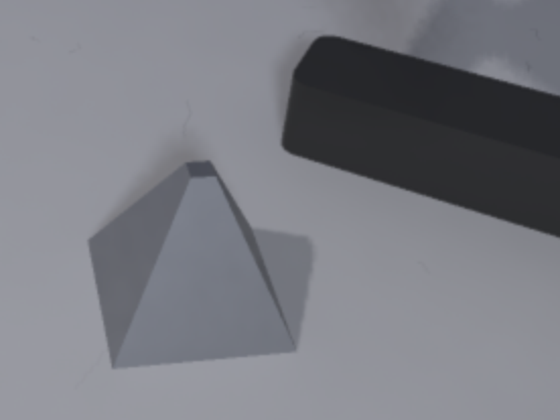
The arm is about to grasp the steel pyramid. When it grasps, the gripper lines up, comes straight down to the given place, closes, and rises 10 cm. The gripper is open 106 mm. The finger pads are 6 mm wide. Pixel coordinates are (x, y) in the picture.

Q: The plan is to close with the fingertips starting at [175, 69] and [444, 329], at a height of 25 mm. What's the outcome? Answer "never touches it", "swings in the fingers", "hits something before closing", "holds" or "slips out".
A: never touches it
